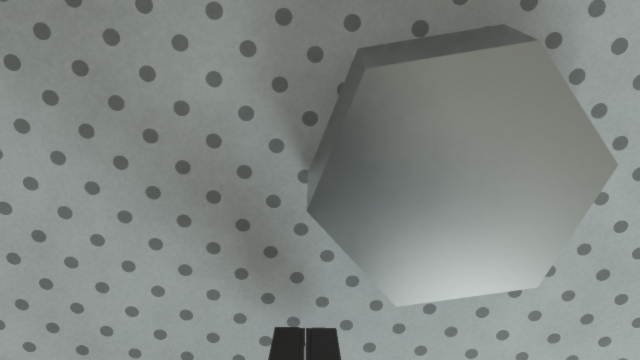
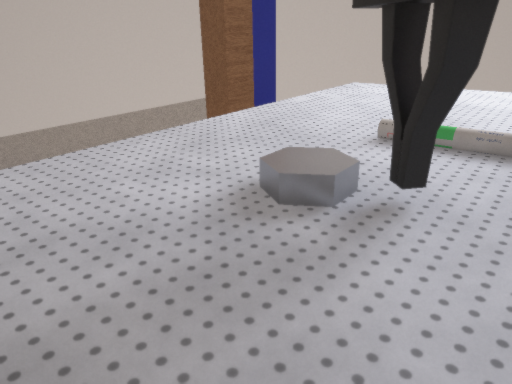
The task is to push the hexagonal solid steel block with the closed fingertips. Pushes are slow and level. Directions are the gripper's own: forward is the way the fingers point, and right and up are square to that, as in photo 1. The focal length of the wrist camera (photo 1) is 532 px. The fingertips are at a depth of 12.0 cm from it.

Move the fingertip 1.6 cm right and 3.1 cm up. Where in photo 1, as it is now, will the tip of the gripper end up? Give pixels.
(384, 233)

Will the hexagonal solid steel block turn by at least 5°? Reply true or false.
false
